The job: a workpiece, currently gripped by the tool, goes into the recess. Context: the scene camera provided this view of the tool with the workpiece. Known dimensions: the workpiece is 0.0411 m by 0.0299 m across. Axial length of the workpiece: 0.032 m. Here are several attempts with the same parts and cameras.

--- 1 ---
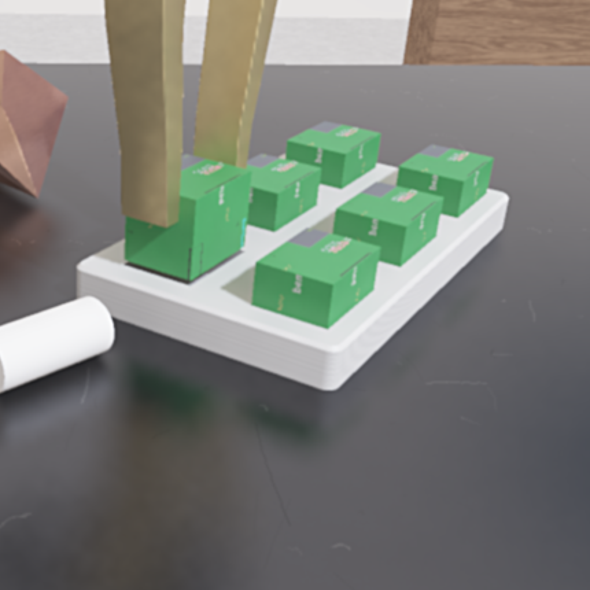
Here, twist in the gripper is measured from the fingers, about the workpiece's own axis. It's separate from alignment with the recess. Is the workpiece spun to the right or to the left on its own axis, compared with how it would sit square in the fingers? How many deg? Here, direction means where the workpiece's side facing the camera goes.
0 degrees
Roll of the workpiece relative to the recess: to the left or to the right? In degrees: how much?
0 degrees
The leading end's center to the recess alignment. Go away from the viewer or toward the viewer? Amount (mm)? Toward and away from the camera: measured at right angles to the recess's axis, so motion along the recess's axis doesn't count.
0 mm
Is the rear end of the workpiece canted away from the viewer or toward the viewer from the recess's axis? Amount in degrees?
0 degrees
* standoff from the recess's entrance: 2 mm

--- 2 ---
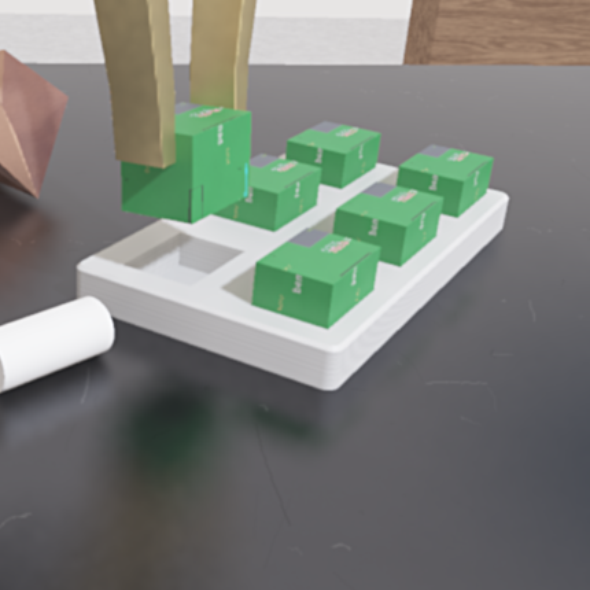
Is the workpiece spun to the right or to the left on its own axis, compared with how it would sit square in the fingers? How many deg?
0 degrees
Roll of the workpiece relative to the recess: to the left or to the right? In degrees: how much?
0 degrees
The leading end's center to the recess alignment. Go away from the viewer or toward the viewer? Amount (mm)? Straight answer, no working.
10 mm away
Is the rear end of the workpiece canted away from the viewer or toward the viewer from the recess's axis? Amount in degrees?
3 degrees away
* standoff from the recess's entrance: 27 mm

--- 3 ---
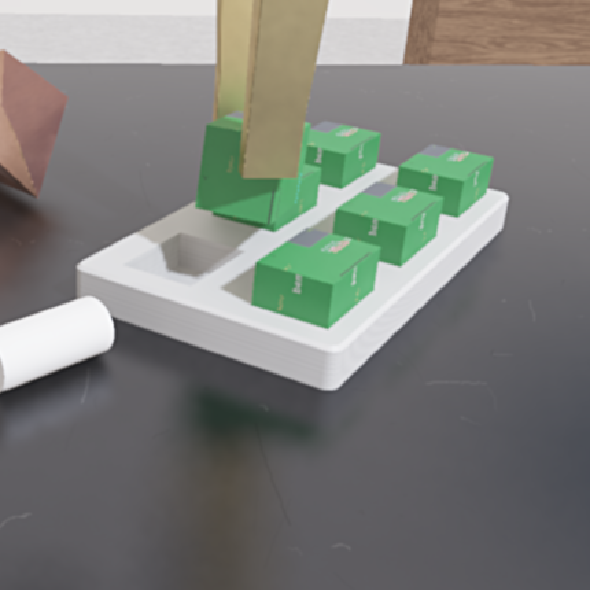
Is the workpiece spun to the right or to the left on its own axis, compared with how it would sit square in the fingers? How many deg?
28 degrees left
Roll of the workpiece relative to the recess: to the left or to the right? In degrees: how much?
12 degrees right
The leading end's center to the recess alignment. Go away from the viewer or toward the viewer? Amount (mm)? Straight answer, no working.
10 mm toward
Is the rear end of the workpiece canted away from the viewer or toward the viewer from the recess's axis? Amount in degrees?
6 degrees away
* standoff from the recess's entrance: 20 mm

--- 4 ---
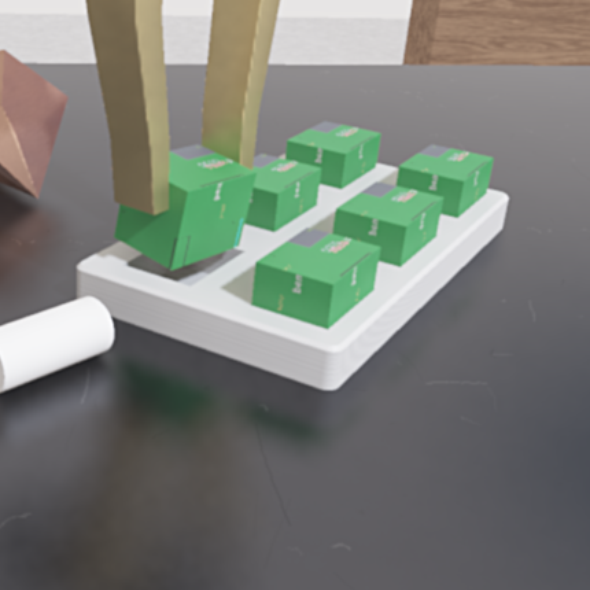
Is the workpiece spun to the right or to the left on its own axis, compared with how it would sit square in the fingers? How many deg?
0 degrees
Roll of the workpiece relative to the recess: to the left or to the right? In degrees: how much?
9 degrees left
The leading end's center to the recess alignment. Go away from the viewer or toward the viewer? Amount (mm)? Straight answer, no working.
2 mm toward
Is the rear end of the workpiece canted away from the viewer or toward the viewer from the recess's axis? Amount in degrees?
2 degrees toward
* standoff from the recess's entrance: 6 mm

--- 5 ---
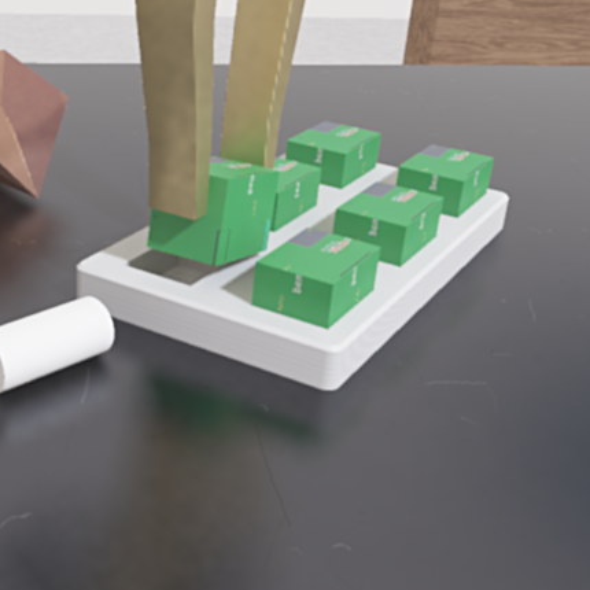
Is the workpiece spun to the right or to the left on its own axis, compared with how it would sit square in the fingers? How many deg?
0 degrees
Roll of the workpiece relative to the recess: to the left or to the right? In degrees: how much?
0 degrees
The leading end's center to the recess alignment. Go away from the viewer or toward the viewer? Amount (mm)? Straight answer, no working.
5 mm away
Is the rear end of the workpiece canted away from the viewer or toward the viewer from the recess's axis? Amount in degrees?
10 degrees away
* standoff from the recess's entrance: 7 mm
